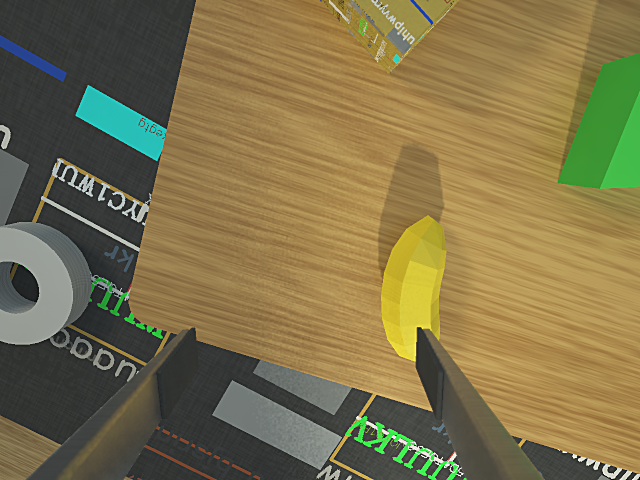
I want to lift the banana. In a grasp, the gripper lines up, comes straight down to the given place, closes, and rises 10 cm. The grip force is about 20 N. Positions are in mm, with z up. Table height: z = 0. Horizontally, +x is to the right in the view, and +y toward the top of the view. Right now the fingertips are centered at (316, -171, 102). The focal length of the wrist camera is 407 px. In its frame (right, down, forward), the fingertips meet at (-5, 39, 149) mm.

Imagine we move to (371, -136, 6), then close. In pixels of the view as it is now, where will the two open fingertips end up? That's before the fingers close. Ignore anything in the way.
(342, 215) and (482, 213)

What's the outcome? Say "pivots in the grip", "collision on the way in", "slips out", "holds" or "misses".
slips out
